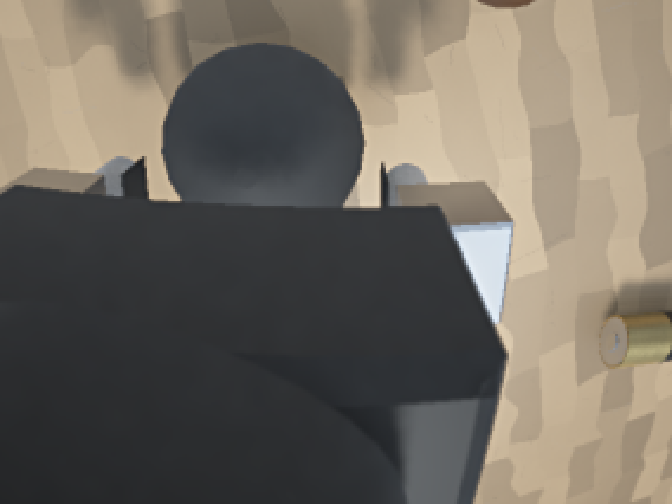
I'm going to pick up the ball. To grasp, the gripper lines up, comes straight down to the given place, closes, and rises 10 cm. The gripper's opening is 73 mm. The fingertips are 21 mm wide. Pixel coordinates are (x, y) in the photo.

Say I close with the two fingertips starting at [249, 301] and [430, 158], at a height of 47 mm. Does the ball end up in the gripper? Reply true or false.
false
